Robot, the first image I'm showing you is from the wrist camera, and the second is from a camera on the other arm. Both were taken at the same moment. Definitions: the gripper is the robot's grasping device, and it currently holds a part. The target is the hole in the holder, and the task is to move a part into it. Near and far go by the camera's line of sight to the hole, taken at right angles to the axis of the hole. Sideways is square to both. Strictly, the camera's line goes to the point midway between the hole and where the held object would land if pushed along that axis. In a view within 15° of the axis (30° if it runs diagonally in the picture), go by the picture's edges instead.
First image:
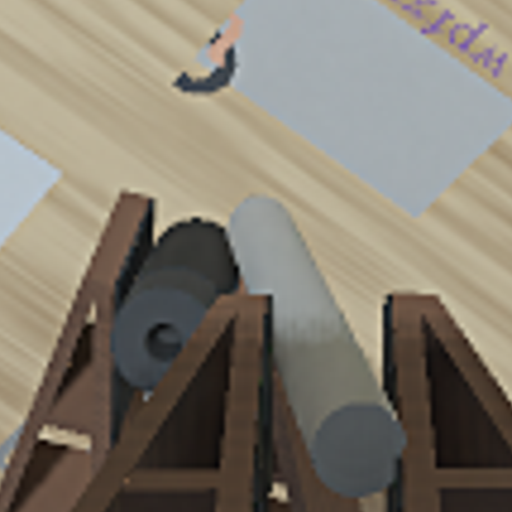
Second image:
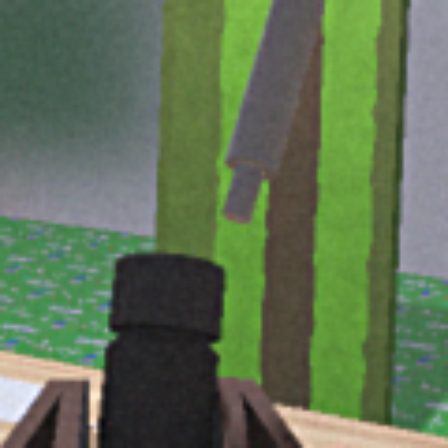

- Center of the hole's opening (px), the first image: (163, 343)
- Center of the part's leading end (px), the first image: (253, 213)
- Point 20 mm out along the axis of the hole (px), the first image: (138, 403)
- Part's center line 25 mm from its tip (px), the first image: (282, 278)
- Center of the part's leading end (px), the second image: (236, 218)
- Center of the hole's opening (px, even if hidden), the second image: (171, 264)
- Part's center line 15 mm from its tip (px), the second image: (267, 111)
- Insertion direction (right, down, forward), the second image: [-0.09, 0.92, -0.37]
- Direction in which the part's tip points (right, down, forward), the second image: [-0.29, 0.88, -0.39]
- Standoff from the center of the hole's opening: 10.6 mm
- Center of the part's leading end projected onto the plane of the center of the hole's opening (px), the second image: (229, 302)
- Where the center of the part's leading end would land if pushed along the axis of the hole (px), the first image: (261, 190)

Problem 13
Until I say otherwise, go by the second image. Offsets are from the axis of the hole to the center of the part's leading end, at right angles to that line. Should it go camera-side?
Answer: Yes.

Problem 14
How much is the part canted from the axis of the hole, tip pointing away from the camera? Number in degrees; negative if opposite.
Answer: -2

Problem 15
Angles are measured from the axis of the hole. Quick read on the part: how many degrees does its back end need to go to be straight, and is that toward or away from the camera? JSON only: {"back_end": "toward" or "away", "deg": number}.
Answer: {"back_end": "toward", "deg": 2}

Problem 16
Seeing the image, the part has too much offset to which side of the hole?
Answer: The right

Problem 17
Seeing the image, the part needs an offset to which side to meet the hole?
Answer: The left
